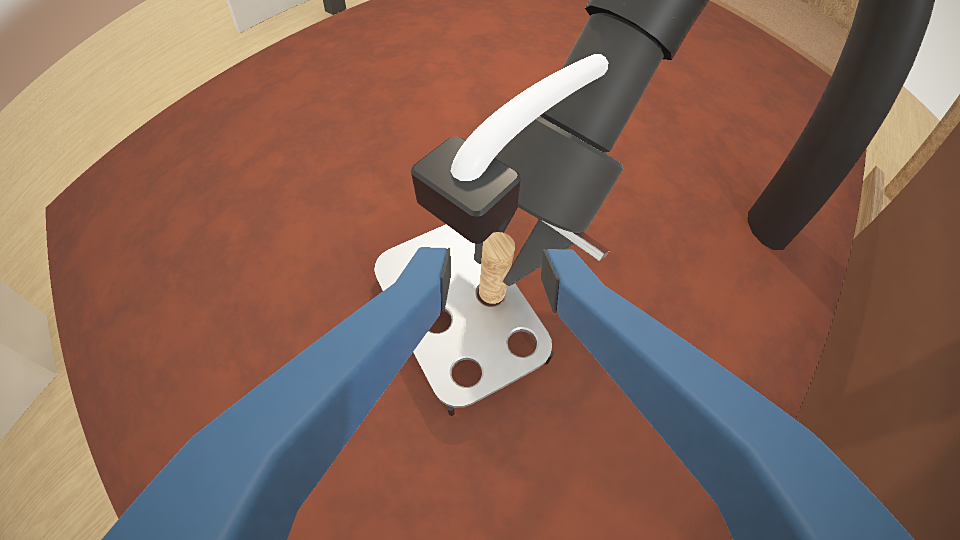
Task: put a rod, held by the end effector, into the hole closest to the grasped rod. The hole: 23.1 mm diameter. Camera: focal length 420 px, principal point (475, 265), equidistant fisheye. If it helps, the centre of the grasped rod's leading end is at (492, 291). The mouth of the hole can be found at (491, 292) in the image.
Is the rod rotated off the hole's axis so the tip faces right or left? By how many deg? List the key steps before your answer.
Tip at (492, 291)
50 mm back along its center line: (497, 259)
If it were straight, that would be at (495, 258)
The difference has a component of 1.1 px right
At about 1.43 px/mm, that's 1.1 / 1.43 = 0.8 mm
Its top leans asin(0.8 / 50) = 1° that way, so its tip points left
So: 1 degree left
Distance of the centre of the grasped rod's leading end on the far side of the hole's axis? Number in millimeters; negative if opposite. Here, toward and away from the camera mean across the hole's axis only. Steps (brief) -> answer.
Tip at (492, 291), hole at (491, 292)
Gap along the axis ≈ 4.5 mm
Pushed straight in, it lands at (491, 294)
Its miss has a component of 1.2 px towards the camera
Scale that way ≈ 1.1 px/mm
Offset = 1.2 / 1.1 = 1.1 mm
So: -1.1
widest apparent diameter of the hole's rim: 28 px
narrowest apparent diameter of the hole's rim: 25 px
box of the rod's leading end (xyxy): [478, 279, 505, 303]
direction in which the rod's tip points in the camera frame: [-0.03, 0.50, 0.87]
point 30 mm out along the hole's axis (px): (493, 274)
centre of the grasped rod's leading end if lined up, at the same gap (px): (491, 290)
